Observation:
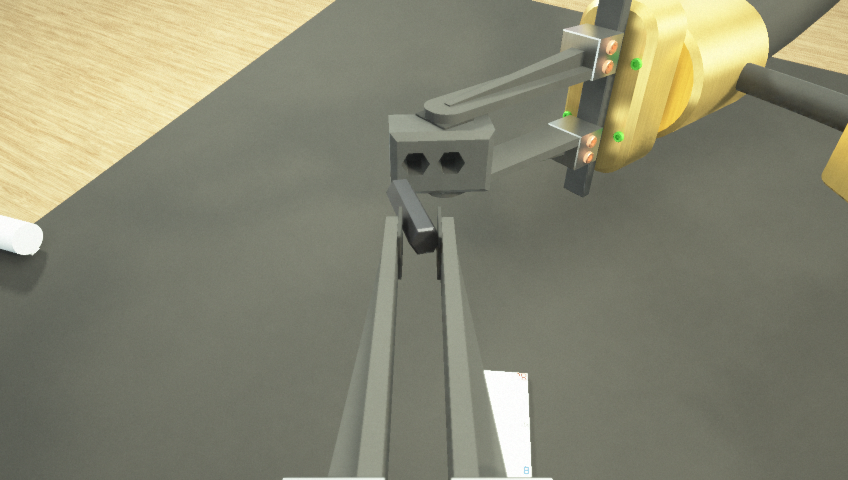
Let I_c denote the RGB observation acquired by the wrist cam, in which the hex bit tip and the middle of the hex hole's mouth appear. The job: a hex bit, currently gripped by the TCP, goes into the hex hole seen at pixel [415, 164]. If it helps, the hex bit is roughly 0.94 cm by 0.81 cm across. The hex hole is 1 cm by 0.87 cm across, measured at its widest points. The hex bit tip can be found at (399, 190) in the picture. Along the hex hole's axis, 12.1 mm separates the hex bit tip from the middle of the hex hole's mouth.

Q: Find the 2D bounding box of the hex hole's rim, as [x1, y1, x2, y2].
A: [402, 153, 429, 175]

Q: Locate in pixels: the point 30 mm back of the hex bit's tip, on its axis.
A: (421, 233)

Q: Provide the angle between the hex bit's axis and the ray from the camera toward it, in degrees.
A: 27°

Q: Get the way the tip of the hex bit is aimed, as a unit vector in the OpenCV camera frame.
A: [-0.25, -0.48, 0.84]

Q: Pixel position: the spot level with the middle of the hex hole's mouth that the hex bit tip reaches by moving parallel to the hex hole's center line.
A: (397, 172)

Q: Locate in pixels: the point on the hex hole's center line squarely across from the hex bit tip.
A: (418, 181)

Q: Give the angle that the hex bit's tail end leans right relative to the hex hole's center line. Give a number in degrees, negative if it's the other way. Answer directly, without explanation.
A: 10

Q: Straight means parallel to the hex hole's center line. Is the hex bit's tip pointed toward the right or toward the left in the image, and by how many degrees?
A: Toward the left, 10°

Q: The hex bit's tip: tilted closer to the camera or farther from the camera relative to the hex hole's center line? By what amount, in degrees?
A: Farther, 5°

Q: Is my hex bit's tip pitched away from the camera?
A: Yes.

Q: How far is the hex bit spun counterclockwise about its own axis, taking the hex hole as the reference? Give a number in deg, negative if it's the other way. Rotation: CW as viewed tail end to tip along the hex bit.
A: 0

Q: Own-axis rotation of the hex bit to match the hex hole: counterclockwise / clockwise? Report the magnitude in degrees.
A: 0°

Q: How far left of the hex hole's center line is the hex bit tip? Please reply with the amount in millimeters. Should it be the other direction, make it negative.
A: 6

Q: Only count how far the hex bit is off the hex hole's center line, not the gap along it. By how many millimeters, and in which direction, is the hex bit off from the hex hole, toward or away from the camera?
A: 2 mm away from the camera

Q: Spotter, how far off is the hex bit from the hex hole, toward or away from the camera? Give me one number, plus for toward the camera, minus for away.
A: -2 mm
